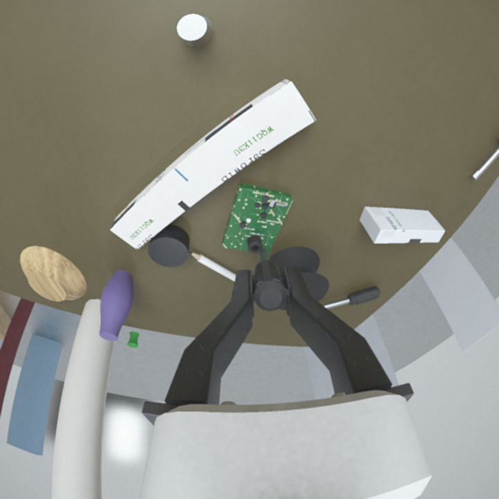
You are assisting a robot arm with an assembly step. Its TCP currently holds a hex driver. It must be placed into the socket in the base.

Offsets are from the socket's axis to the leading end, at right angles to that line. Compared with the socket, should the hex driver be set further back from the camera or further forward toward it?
Further forward
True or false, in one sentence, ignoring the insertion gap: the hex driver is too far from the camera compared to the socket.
True, it is too far from the camera.
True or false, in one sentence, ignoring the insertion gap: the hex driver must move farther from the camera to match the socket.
False, it must not move farther from the camera.
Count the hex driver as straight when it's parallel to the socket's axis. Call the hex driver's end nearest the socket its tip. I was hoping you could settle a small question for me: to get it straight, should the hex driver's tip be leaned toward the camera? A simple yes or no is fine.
Yes
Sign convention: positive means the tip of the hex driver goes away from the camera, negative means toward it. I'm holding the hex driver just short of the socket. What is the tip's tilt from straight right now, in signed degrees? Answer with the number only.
32
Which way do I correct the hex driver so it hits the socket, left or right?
left
